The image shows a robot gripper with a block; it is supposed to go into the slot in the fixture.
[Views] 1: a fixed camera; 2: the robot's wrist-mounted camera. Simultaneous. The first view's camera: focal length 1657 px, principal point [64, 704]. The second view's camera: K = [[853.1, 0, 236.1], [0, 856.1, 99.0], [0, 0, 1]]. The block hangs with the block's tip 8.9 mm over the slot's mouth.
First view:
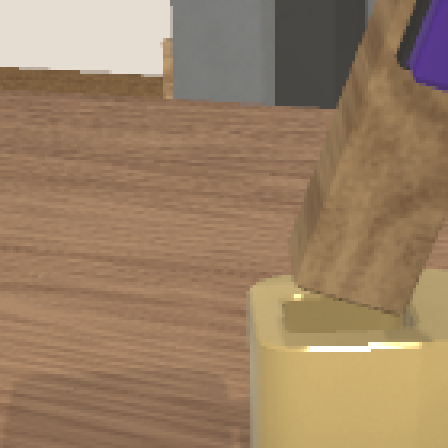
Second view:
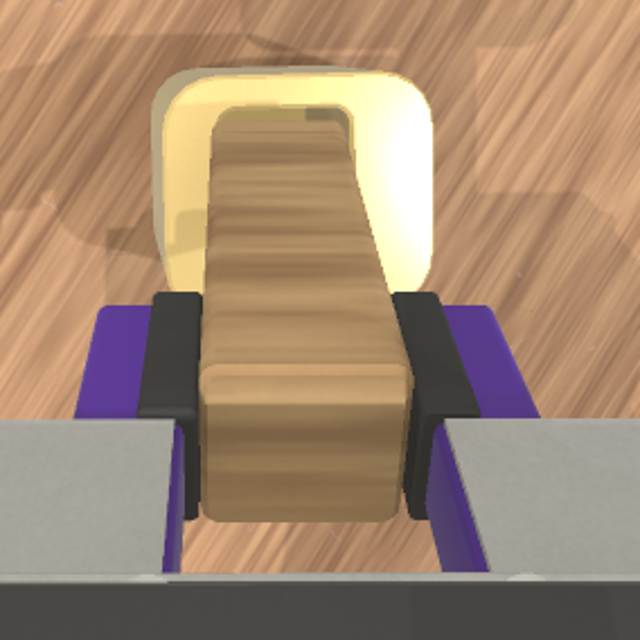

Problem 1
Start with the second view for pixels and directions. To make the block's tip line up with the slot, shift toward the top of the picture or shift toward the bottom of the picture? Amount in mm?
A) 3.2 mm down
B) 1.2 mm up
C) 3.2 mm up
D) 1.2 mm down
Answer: D

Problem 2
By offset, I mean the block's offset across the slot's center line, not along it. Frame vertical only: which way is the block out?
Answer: Toward the top

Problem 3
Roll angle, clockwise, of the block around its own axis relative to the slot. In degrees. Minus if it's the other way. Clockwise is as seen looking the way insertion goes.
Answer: 0

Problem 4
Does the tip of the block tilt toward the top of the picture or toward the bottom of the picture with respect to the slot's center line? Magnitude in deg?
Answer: up, 19°

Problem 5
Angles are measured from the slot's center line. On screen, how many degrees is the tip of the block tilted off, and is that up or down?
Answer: 19°, up

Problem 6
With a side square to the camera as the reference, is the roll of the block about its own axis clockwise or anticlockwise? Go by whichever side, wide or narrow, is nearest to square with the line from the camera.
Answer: clockwise
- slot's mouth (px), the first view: [347, 310]
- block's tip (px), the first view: [344, 279]
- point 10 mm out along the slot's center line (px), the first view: [348, 269]
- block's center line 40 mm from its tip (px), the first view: [409, 114]
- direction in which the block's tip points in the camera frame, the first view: [-0.25, 0.75, 0.62]
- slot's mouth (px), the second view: [286, 175]
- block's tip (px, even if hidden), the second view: [276, 177]
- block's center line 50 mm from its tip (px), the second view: [291, 329]
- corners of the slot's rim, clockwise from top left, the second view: [219, 111], [350, 106], [351, 238], [221, 245]
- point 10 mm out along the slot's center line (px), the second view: [296, 183]
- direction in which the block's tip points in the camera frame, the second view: [-0.01, -0.39, 0.92]
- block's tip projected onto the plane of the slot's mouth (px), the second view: [268, 170]
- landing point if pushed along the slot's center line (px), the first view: [343, 316]

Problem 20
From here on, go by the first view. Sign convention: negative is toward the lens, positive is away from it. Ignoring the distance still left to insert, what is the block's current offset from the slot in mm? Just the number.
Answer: -4.3

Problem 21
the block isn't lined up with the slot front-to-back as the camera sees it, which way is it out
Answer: forward, toward the camera
